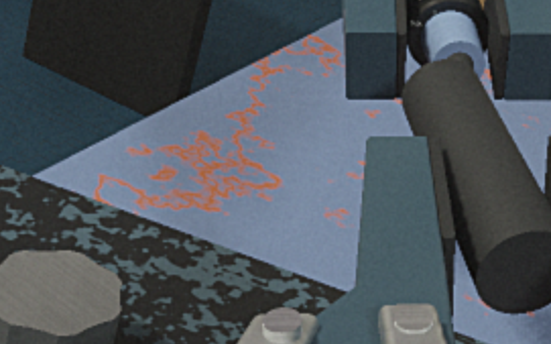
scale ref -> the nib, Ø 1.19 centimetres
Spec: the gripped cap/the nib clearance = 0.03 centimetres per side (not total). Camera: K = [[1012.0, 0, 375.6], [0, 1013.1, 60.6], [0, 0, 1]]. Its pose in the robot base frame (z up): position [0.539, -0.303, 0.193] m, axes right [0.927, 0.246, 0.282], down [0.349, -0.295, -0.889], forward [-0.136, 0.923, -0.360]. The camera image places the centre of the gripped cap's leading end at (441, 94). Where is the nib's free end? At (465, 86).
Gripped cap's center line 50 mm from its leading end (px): (526, 272)
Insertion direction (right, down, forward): [-0.08, -0.44, 0.89]
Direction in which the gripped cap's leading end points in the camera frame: [-0.19, -0.48, 0.86]
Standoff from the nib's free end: 4 mm
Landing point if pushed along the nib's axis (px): (438, 85)
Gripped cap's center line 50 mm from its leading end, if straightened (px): (490, 261)
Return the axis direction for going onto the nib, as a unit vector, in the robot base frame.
[-0.35, 0.94, 0.05]
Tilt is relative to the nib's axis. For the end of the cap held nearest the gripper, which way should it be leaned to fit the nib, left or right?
left
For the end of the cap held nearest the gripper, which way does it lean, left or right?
right
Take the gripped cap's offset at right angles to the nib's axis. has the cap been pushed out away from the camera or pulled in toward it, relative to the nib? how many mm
pulled in toward the camera, 2 mm
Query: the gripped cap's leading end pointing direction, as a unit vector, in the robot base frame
[-0.46, 0.89, 0.06]
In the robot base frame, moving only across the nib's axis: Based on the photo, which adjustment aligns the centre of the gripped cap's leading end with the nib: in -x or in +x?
+x
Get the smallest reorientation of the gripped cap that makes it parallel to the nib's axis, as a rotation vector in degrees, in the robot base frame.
[-1, 0, -7]
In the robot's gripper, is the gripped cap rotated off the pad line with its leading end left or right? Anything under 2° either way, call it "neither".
Left
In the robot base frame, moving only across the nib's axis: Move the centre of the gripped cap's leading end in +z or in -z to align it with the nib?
+z
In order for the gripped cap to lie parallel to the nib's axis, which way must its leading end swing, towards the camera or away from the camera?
Away
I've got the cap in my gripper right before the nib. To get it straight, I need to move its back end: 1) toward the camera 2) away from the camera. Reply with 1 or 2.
1
